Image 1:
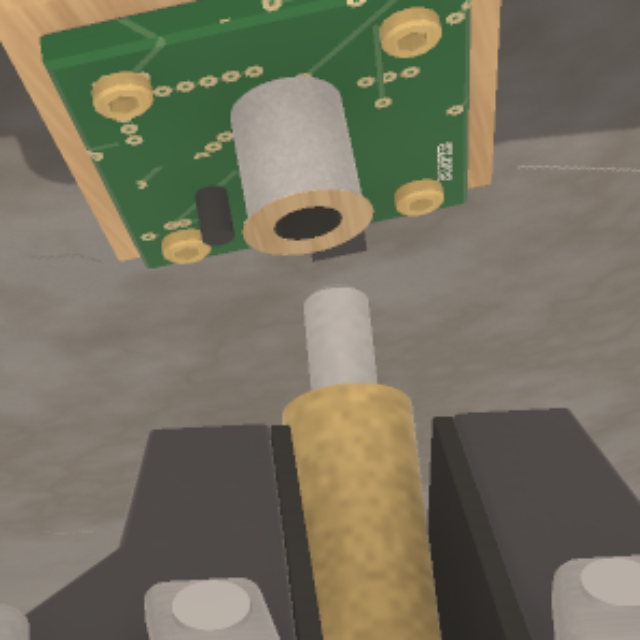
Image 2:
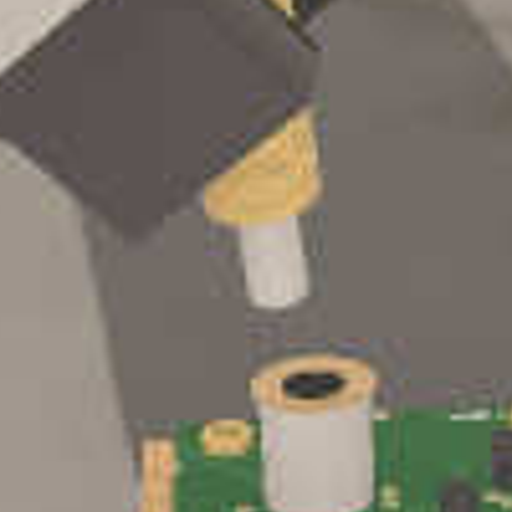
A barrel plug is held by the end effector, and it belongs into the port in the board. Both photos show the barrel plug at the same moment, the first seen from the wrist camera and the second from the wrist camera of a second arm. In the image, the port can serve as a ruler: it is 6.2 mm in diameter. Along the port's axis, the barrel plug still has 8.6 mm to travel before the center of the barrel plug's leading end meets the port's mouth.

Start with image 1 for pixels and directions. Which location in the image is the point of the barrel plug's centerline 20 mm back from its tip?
(357, 514)
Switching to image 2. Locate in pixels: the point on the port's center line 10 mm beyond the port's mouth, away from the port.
(308, 288)
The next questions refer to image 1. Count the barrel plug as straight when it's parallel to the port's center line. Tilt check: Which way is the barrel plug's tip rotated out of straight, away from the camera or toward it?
The tip is rotated 5.4° away from the camera.
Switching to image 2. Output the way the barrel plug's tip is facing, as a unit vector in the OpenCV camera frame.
[0.24, 0.81, 0.54]
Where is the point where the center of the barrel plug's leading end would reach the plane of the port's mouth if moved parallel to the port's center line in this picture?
(285, 381)
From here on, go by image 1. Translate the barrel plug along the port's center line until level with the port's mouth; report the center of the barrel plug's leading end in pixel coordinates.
(317, 207)
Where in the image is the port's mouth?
(308, 223)
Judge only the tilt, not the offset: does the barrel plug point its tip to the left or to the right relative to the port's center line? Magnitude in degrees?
4.8 deg right
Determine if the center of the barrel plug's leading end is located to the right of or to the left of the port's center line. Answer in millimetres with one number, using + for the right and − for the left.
+1.1
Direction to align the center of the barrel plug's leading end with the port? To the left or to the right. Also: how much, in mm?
1.1 mm left
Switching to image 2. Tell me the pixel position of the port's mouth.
(313, 385)
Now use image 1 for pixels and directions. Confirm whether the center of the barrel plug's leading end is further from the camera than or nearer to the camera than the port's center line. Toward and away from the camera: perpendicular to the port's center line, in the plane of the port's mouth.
Nearer
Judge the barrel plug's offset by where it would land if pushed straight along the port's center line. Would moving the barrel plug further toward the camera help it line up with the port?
No
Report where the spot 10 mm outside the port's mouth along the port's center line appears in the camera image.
(327, 324)
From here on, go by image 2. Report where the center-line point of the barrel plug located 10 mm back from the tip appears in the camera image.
(264, 206)
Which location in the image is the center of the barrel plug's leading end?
(280, 299)
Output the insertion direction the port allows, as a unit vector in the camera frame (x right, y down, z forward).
[0.14, 0.86, 0.49]
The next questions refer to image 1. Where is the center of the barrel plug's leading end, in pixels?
(334, 295)
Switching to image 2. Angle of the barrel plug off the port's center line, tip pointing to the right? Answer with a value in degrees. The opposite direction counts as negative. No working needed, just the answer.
+5.5
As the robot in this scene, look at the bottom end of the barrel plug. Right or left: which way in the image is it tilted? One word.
right
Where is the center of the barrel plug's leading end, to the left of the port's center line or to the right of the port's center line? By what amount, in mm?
2.6 mm left
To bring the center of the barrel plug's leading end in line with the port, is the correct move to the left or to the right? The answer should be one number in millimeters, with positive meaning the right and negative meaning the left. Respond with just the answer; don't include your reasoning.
+2.6
